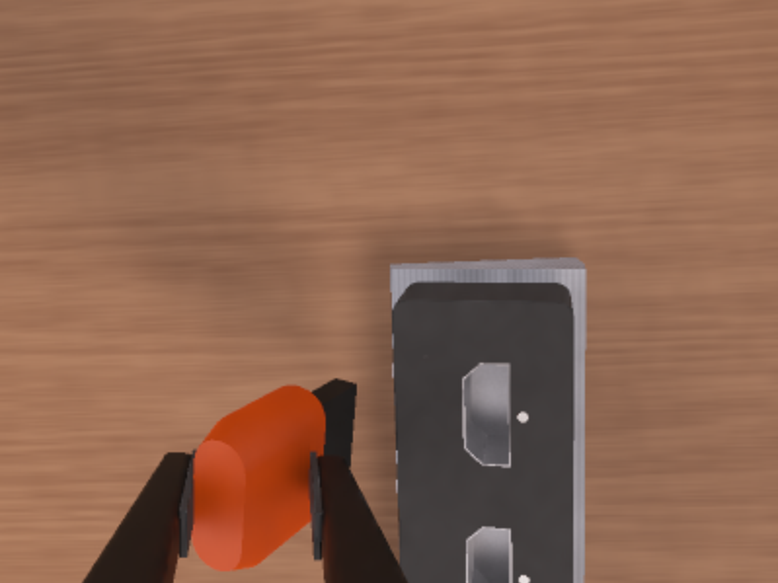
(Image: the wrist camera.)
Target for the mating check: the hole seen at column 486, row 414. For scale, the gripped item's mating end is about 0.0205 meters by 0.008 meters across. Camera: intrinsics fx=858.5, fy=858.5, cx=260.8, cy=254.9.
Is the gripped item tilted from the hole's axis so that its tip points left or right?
Right

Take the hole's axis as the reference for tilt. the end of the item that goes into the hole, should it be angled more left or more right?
left

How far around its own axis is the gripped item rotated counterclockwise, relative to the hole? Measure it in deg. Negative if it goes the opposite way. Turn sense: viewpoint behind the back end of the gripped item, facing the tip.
-7

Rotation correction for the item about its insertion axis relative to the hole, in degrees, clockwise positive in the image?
-7

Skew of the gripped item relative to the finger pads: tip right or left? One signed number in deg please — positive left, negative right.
-31

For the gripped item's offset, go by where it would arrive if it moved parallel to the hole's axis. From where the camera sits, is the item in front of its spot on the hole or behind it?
behind

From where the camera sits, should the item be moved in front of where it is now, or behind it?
in front

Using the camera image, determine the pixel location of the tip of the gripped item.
(335, 427)

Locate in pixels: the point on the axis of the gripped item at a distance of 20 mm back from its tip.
(284, 461)

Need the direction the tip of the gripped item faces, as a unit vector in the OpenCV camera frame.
[0.54, -0.15, 0.83]

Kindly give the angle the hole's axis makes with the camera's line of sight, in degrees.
20

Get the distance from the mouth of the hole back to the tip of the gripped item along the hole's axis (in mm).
12

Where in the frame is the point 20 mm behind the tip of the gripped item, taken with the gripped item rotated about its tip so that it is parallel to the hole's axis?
(310, 467)

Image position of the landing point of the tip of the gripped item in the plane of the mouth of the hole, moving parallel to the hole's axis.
(348, 406)
